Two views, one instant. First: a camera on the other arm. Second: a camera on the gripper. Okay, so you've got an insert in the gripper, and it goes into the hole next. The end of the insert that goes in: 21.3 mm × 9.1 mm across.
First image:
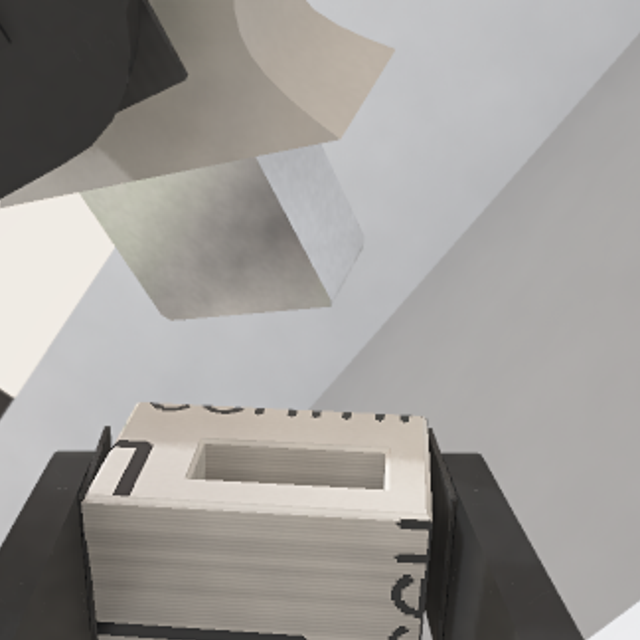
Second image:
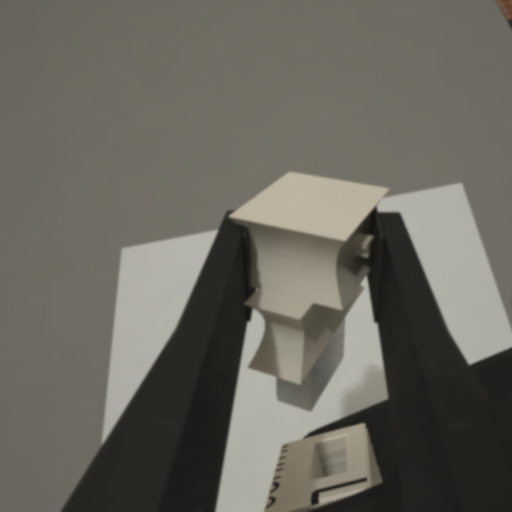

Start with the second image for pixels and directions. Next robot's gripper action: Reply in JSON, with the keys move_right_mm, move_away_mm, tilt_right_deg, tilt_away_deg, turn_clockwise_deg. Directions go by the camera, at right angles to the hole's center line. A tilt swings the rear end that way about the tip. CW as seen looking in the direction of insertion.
{"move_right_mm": -1.3, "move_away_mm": 3.0, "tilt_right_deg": -13, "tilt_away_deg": 27, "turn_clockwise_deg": -24}
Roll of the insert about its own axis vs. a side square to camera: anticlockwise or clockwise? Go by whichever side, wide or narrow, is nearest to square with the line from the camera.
clockwise
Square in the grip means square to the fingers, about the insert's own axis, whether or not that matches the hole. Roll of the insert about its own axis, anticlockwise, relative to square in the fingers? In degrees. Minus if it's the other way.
-24
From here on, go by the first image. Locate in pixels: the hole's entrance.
x=290, y=462
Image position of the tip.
x=263, y=285
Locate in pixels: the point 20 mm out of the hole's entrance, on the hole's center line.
x=292, y=291
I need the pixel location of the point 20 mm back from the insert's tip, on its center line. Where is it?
x=164, y=112
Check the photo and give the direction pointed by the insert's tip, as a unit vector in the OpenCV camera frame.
[0.43, 0.63, 0.64]
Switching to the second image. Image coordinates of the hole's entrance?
x=328, y=455
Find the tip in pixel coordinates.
x=311, y=379
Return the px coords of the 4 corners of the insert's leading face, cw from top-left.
x=312, y=351, x=342, y=360, x=311, y=411, x=278, y=401
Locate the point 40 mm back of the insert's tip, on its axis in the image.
x=313, y=240
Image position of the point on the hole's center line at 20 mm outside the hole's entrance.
x=307, y=382
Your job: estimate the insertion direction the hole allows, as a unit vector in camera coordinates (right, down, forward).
[0.28, 0.96, 0.03]
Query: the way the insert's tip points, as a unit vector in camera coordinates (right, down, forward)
[-0.01, 0.89, 0.46]
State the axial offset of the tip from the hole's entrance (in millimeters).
21.1 mm
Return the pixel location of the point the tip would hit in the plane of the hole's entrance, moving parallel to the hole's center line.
x=334, y=458
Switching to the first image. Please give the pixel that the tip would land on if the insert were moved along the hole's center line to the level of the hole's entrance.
x=264, y=468
